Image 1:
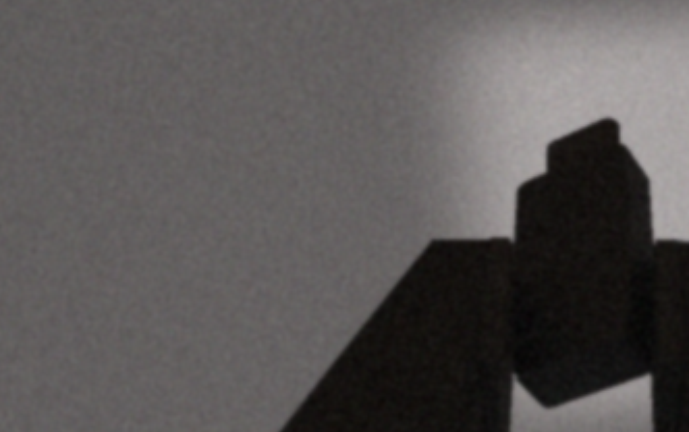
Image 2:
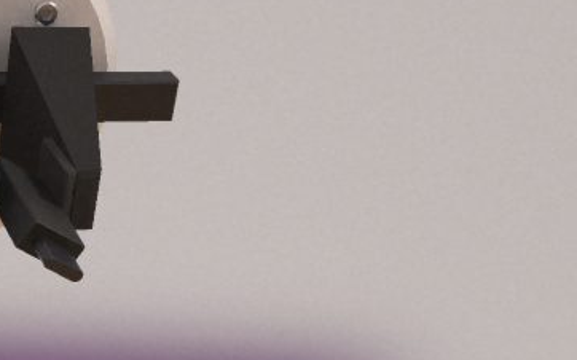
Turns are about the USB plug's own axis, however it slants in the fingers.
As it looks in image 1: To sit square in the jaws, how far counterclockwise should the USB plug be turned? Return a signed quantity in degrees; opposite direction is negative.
-30
